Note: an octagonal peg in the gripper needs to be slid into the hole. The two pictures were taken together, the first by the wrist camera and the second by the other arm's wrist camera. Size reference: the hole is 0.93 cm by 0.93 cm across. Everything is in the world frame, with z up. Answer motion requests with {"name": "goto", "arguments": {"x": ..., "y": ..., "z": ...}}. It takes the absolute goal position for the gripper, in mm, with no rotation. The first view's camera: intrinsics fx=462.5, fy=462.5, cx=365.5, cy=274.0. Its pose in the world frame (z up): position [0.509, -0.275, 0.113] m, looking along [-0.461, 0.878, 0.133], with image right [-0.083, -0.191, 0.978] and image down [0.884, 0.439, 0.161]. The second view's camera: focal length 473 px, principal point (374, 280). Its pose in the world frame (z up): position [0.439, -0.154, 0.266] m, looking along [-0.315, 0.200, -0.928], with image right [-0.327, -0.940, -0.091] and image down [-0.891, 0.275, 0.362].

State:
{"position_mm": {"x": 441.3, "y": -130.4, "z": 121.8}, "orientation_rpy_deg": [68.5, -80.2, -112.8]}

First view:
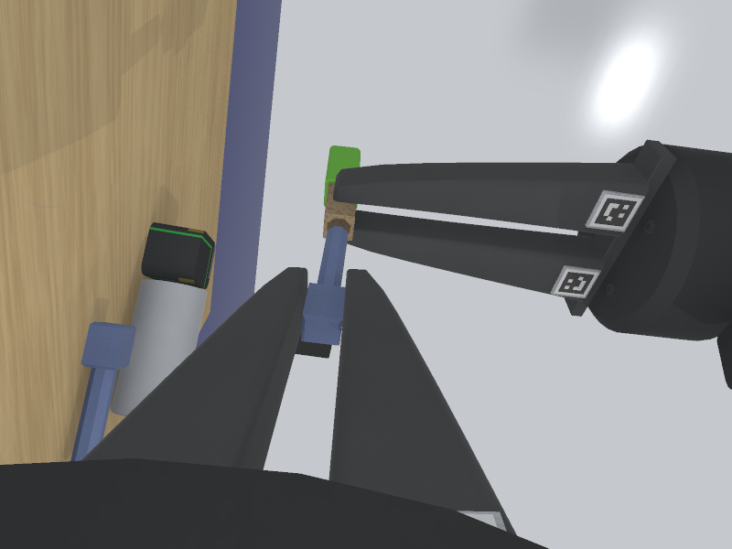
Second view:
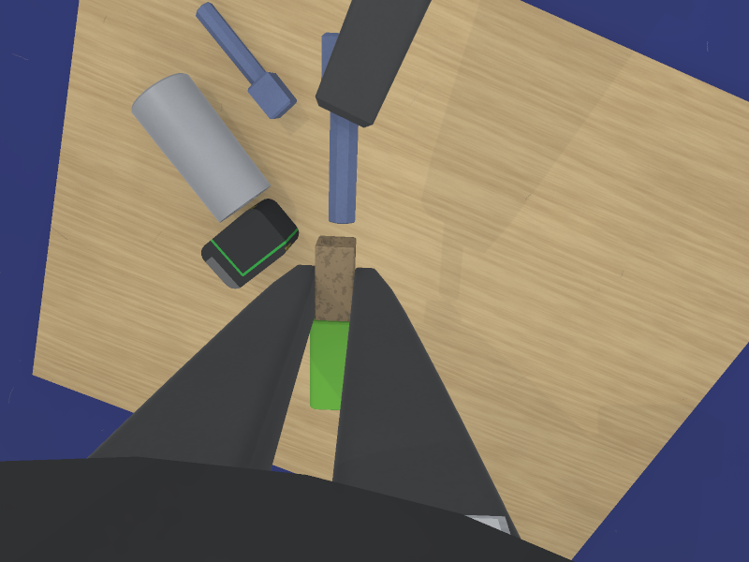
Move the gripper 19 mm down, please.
{"name": "goto", "arguments": {"x": 441.3, "y": -130.4, "z": 102.8}}
